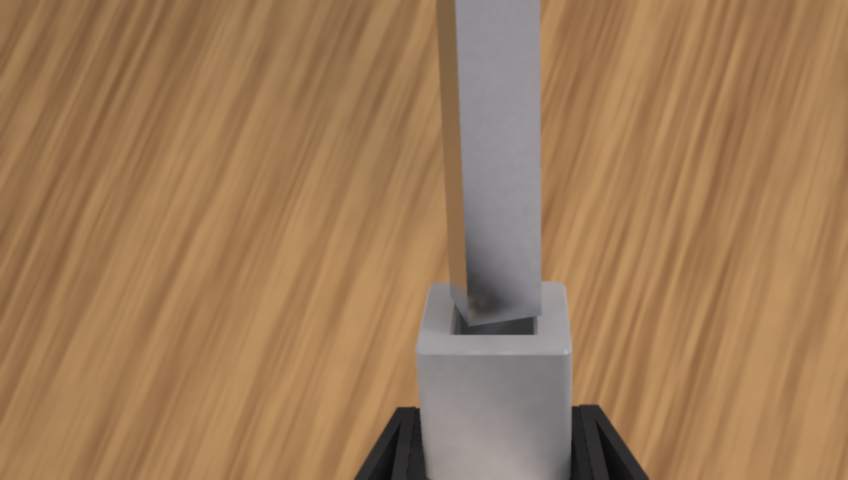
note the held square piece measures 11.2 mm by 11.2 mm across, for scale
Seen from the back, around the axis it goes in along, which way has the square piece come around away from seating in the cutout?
Counterclockwise

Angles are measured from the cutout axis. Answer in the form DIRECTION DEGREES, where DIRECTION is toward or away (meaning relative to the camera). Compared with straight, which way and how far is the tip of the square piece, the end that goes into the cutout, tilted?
toward 1.9

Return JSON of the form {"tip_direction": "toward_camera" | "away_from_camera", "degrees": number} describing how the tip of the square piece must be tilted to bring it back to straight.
{"tip_direction": "away_from_camera", "degrees": 1.9}
